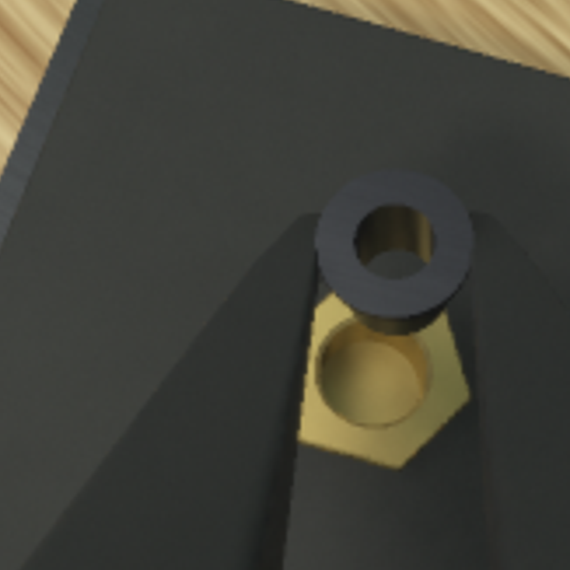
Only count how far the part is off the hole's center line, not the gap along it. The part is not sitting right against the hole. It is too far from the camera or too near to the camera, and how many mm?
Too far from the camera, by 6.6 mm.
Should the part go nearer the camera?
Yes
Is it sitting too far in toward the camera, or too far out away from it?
Too far out away from it
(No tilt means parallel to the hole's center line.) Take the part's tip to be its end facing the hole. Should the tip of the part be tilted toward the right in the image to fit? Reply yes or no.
no
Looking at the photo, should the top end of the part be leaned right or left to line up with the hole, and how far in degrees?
Right, 6°
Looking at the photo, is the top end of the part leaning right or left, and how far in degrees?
Left, 6°
